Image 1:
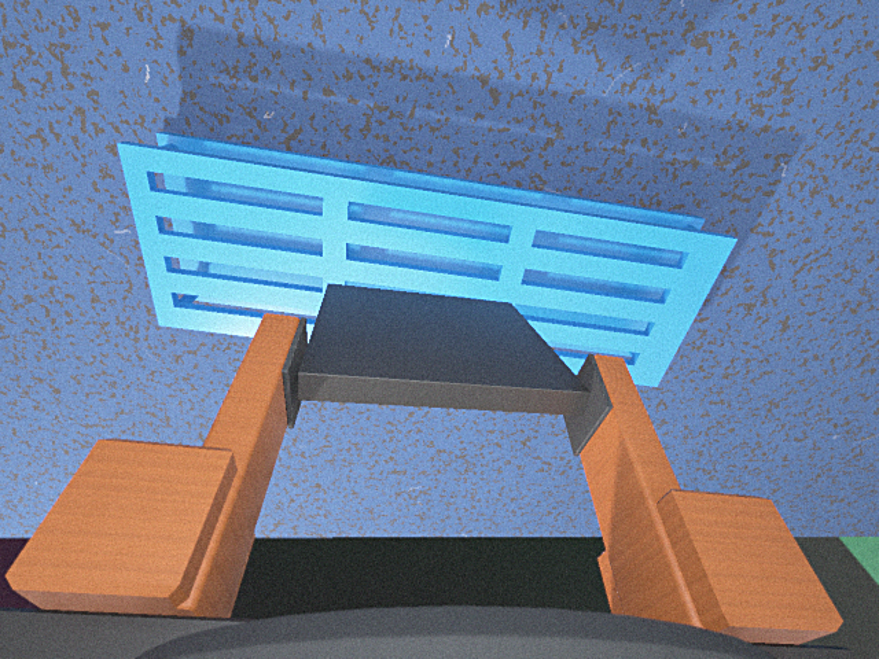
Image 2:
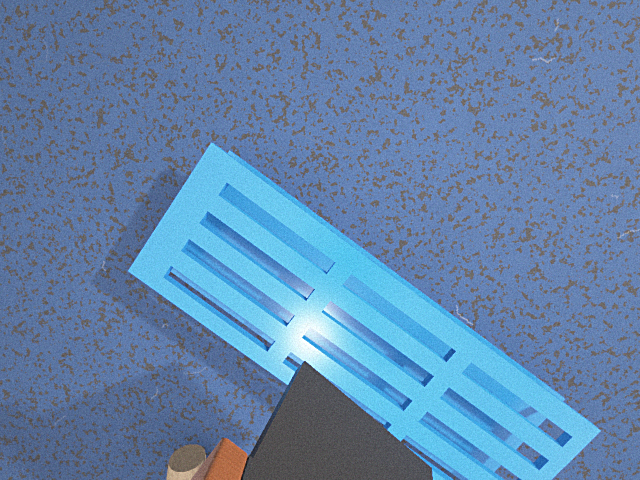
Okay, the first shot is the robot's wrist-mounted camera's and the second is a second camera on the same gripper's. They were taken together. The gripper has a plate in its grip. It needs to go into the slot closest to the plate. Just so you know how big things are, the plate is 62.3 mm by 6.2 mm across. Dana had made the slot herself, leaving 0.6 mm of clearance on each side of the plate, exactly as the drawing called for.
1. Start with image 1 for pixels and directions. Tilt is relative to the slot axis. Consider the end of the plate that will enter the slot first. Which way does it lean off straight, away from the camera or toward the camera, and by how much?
Away from the camera, 10°
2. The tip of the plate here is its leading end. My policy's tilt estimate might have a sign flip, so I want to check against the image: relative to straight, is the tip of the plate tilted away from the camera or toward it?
The tip is tilted away from the camera.
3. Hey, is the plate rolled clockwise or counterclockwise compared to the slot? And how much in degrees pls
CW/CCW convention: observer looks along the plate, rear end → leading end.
1° clockwise
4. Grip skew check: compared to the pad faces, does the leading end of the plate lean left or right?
Left
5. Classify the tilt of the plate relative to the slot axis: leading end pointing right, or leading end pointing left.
Left
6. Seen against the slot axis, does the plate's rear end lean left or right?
Right
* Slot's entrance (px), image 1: (424, 262)
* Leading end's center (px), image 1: (421, 301)
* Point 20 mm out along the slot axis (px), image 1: (423, 284)
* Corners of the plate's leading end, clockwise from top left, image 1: (328, 282), (510, 302), (506, 318), (326, 301)
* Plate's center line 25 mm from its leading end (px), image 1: (430, 330)
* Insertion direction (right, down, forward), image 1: [0.00, -0.53, 0.85]
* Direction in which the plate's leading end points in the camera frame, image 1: [-0.14, -0.38, 0.91]
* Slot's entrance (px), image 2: (357, 369)
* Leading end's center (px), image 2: (362, 417)
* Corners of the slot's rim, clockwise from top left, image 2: (310, 326), (412, 400), (403, 411), (301, 337)
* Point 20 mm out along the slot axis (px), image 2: (360, 394)
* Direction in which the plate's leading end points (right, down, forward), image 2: [0.25, -0.21, 0.94]
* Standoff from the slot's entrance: 34 mm
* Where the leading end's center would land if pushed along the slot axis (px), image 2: (356, 369)
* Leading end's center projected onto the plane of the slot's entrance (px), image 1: (424, 261)
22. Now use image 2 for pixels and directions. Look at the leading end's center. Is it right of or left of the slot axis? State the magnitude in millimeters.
0 mm
